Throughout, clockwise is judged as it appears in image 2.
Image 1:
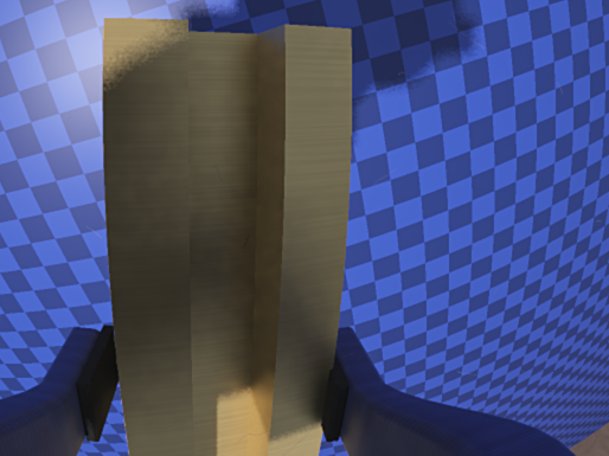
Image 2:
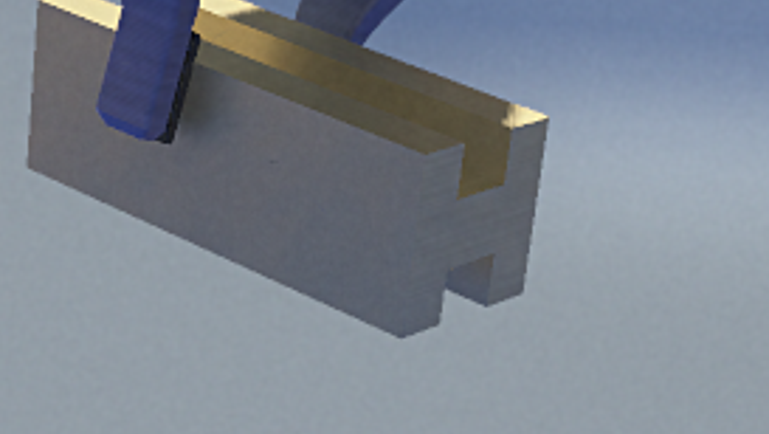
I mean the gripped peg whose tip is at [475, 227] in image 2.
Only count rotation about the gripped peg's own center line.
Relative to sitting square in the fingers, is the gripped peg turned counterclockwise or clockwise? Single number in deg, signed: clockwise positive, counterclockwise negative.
-15
